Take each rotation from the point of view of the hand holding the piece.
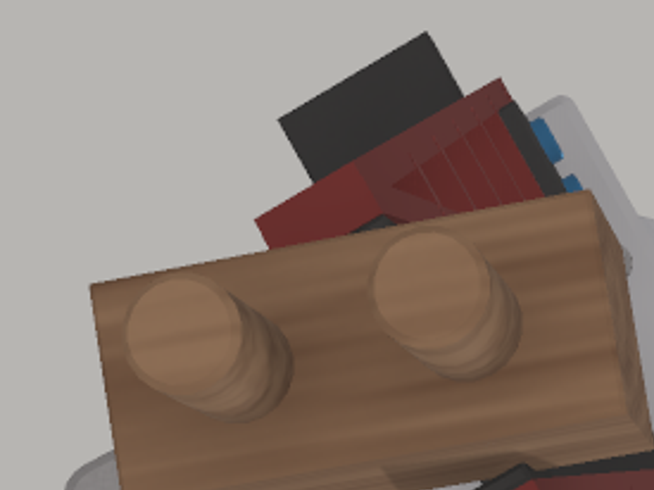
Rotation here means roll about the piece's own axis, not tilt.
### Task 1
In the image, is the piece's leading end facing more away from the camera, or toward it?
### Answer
toward
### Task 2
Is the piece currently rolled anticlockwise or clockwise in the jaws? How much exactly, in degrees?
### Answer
20 degrees anticlockwise
